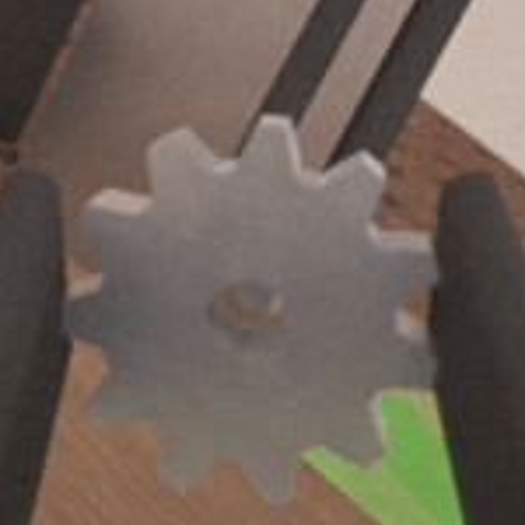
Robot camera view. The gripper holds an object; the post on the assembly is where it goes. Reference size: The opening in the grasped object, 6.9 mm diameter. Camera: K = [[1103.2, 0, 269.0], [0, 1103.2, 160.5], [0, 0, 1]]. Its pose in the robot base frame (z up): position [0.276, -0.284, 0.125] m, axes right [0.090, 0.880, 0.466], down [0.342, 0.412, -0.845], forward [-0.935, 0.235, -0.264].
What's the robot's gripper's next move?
Tilt the object's rear end 4° right and 5° toward the top of the picture, pivoting on its leading end. Then push it straight on.
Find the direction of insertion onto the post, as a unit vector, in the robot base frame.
[-0.95, 0.22, -0.21]
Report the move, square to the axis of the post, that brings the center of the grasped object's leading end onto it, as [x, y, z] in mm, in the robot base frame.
[0.0, 0.0, 0.0]
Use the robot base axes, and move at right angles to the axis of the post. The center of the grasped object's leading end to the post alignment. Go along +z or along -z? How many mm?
0 mm
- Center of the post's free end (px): (255, 292)
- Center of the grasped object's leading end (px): (254, 295)
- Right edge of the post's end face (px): (274, 292)
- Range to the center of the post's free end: 10.5 cm
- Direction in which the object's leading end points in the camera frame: [0.08, -0.15, 0.99]
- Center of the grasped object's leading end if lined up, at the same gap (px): (254, 295)
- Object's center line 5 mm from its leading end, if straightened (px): (253, 305)
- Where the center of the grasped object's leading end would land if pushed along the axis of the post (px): (255, 291)
